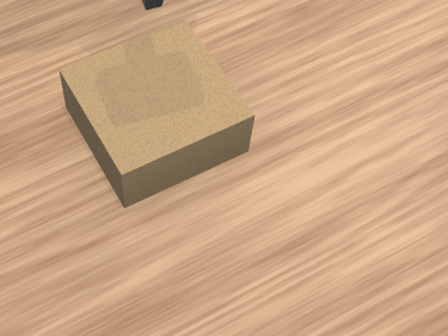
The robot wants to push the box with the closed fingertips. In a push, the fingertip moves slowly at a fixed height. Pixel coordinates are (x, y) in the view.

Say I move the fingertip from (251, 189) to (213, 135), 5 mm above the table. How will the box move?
It slides, and turns counterclockwise by about 15° (seen from above).
